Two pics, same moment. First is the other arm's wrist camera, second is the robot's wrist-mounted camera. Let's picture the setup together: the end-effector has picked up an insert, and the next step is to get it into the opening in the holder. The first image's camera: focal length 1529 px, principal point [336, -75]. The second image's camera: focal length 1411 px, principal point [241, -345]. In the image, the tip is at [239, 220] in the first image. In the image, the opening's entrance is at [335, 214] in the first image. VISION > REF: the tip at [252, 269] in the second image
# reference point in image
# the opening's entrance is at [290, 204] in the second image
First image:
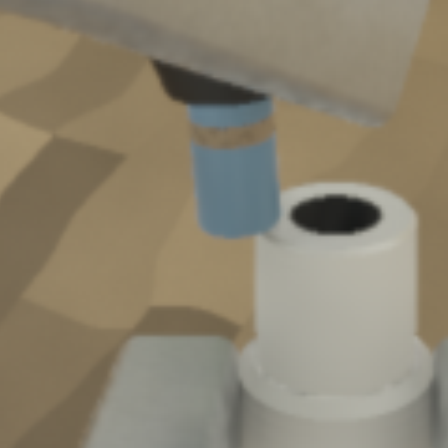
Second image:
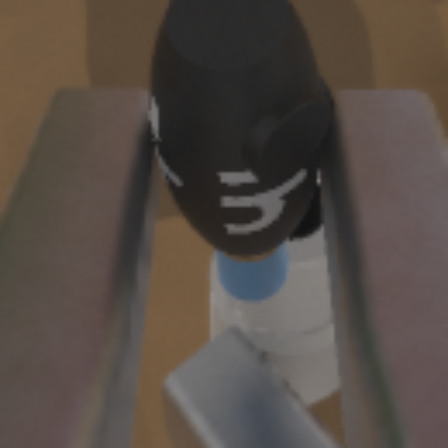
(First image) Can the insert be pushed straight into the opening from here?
Not yet. Swing the insert's tail end 3 deg right, pivoting on its tip. Move the insert 7.1 mm right and 2.7 mm farther from the camera. Then push it straight in.
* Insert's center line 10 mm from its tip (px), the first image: [229, 90]
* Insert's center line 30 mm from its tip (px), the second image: [232, 61]
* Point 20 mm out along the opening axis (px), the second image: [296, 69]
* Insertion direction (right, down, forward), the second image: [0.00, 0.80, 0.60]
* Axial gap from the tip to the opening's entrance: 0.9 mm
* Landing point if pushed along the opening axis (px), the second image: [252, 274]
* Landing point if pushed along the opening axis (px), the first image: [239, 232]
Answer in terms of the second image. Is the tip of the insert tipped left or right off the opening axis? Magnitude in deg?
Right, 3 deg
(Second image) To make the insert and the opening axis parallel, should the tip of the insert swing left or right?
Left
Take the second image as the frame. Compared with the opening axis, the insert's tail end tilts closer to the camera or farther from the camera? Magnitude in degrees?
Closer, 1 deg
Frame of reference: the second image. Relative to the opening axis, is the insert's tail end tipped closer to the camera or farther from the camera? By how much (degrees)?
Closer, 1 deg
